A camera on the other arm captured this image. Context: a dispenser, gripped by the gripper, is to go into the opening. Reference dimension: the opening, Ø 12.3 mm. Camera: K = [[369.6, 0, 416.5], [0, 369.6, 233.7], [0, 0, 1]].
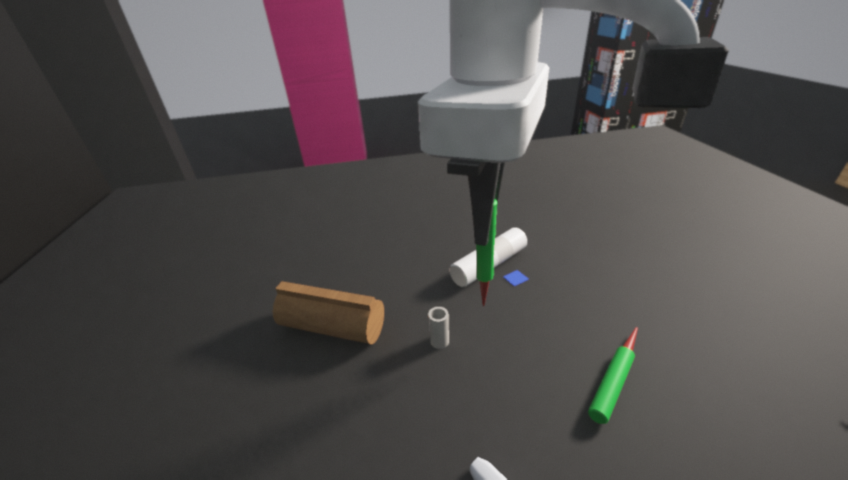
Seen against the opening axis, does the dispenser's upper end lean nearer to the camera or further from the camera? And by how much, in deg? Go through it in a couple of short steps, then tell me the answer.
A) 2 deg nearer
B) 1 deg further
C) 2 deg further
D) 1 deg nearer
If it were straight, the dispenser would be seen about 45° from end-on
It's seen about 43° from end-on
Its upper end leans 45 - 43 = 2° nearer to the camera, so its leading end points further from the camera
So: A
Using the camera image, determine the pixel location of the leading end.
[483, 305]
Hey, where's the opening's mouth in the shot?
[438, 313]
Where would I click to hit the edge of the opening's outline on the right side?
[445, 314]
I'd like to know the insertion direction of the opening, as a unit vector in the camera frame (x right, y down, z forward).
[0.07, 0.83, 0.56]
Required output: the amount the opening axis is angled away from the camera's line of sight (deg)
44 deg
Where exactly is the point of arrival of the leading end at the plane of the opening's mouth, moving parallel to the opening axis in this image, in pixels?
[483, 312]
